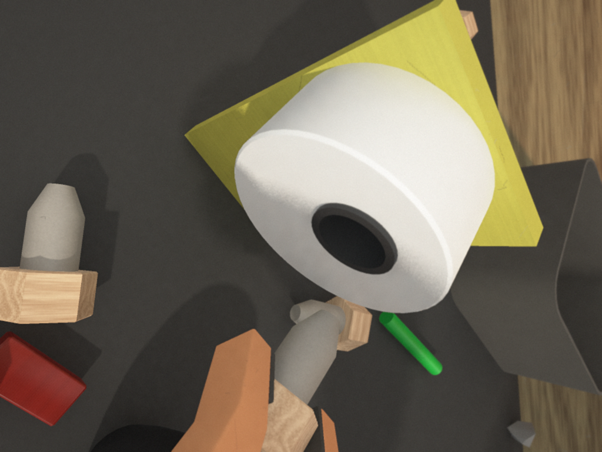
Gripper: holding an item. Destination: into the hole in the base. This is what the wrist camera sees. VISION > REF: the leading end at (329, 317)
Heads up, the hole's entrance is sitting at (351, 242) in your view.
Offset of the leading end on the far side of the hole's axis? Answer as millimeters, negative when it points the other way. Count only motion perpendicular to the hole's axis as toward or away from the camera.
40
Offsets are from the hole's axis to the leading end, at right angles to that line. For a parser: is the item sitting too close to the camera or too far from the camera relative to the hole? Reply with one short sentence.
It is too far from the camera.
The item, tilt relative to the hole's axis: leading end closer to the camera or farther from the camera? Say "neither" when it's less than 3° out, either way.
neither
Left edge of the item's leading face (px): (319, 310)
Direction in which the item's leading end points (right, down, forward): [0.55, -0.68, 0.48]
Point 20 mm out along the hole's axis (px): (306, 307)
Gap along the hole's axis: 4 mm
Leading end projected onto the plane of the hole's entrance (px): (335, 307)
